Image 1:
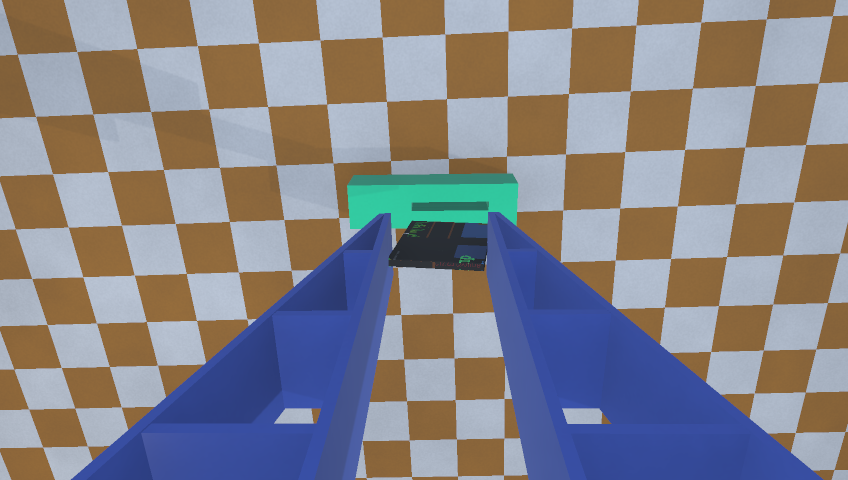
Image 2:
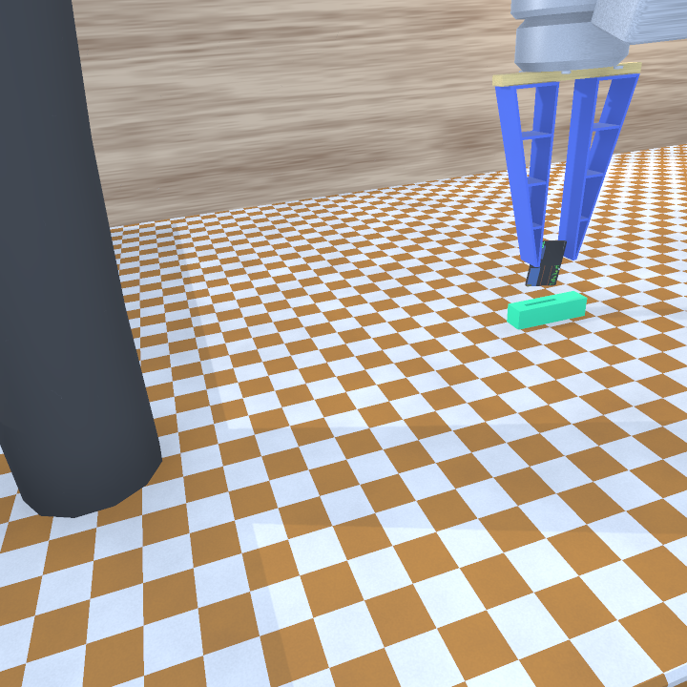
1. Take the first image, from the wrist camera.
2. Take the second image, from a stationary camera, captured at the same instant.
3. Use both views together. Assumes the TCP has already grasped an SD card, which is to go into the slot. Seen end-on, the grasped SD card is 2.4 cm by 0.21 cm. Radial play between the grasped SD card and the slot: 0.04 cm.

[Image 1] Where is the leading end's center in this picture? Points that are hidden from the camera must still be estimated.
[451, 225]

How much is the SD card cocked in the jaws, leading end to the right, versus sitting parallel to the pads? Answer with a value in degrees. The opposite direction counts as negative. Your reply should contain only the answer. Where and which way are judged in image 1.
8

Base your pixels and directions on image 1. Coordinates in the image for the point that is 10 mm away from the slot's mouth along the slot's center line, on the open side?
[450, 215]

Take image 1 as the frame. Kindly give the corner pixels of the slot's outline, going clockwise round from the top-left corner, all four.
[411, 202], [488, 201], [488, 210], [411, 211]

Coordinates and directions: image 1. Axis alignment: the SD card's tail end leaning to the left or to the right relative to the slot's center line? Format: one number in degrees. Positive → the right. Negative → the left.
-8

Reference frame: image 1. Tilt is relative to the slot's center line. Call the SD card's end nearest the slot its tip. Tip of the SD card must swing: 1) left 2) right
1

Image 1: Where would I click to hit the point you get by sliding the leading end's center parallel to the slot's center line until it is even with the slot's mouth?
[450, 213]

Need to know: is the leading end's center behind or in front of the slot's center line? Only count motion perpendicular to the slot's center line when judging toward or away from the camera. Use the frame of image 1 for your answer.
Behind

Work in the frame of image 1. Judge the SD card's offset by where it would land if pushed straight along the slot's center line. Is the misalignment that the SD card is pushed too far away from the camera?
Yes

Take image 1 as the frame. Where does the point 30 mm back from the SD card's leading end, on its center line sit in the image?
[436, 262]

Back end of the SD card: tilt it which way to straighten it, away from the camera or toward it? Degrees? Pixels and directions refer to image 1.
Away from the camera, 2°

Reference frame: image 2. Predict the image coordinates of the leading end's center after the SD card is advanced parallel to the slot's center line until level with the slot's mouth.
[538, 301]

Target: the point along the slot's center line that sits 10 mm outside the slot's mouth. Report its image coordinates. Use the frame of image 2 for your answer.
[542, 289]

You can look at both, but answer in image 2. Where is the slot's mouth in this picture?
[540, 302]

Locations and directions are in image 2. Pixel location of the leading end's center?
[540, 285]

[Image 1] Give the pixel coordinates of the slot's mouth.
[450, 206]

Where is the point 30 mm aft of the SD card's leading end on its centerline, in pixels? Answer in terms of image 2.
[550, 243]

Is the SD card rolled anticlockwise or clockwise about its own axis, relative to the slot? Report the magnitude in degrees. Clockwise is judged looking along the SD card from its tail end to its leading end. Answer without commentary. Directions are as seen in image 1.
0°

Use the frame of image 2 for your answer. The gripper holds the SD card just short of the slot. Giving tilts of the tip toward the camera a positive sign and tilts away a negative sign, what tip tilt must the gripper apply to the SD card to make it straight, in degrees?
-4°

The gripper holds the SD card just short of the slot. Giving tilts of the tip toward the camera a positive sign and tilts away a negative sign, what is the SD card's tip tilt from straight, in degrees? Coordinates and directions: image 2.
+4°
